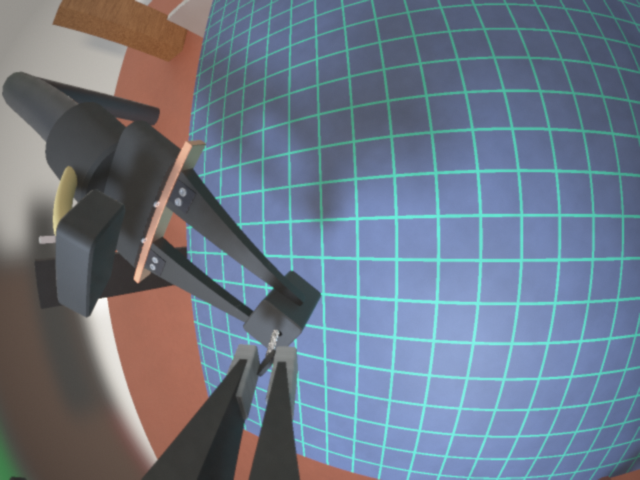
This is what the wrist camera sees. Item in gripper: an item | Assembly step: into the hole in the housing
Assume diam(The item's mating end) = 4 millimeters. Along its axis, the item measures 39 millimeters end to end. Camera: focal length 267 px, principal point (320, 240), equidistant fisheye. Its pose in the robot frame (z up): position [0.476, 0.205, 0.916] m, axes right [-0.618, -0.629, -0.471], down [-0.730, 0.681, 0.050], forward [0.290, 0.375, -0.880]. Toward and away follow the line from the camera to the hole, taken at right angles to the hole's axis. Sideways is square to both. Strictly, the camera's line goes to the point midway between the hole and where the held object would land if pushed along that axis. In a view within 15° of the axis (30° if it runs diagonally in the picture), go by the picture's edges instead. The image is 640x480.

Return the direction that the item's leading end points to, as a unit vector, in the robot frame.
[0.42, 0.24, -0.87]

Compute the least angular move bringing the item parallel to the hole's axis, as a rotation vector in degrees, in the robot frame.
[-13, 7, -5]

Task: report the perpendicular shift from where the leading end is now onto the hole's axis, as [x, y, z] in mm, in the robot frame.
[-2.2, 2.4, -0.7]

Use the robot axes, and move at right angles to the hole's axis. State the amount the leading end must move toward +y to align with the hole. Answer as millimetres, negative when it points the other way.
2

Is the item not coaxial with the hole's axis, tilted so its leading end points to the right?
No

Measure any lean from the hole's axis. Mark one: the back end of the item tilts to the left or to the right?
right

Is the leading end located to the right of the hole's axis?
No

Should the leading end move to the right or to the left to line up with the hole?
Right

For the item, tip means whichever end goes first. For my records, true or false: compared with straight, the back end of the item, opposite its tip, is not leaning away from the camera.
True

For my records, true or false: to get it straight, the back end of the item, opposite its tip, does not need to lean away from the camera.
False

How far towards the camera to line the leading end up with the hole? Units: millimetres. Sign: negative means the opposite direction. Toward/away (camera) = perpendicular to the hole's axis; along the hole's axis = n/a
-3

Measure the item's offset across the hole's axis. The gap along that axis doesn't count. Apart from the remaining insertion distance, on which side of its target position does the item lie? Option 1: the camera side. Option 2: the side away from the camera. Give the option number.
1
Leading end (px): (275, 332)
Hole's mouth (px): (278, 333)
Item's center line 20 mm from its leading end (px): (270, 349)
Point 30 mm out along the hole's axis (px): (259, 362)
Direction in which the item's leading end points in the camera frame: [0.00, -0.18, 0.98]
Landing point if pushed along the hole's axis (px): (278, 329)
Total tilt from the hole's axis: 16 deg
